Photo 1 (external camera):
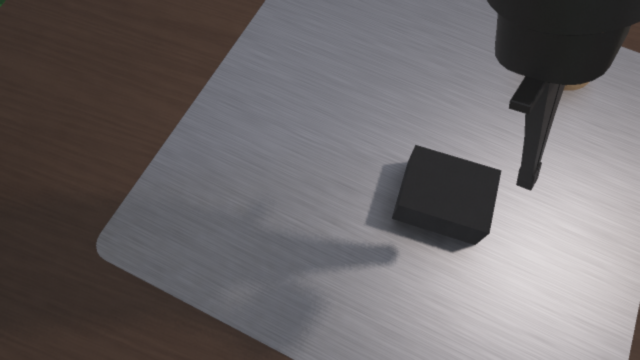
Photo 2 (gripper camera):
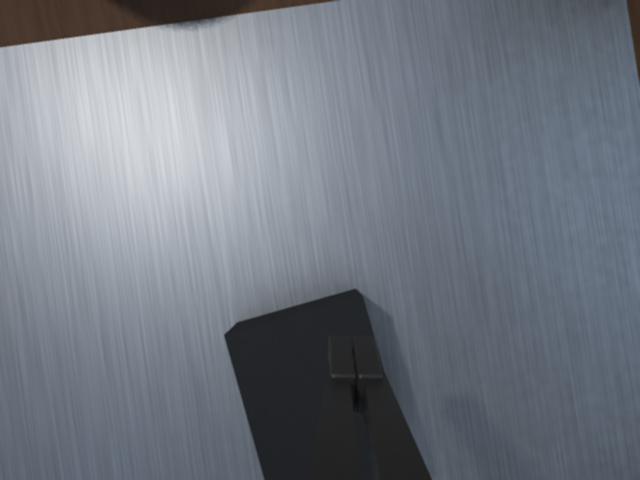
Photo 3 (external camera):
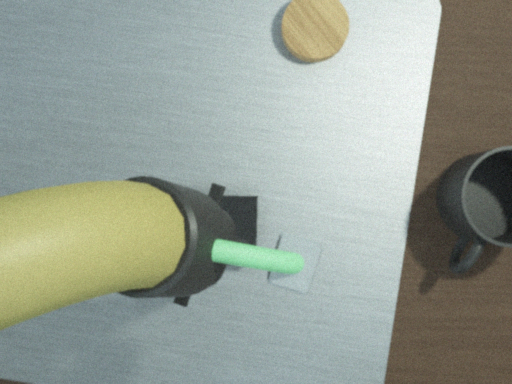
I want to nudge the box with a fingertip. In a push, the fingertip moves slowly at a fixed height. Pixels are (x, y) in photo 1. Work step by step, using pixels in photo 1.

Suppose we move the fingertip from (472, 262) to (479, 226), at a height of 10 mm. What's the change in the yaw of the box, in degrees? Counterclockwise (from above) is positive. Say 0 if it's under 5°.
Center of mass: (445, 195)
Looking along the push, its line passes 37 mm right of the center of mass.
Pushing on the right turns it counterclockwise.
Answer: 22
